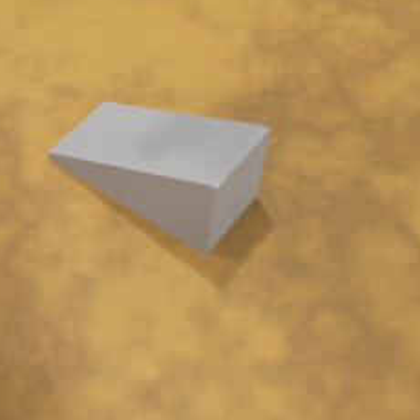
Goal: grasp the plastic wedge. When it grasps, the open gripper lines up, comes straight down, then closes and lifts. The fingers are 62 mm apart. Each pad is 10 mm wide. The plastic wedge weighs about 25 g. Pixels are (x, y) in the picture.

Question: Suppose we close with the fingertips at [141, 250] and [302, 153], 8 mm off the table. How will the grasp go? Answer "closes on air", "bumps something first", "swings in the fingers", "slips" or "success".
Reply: success
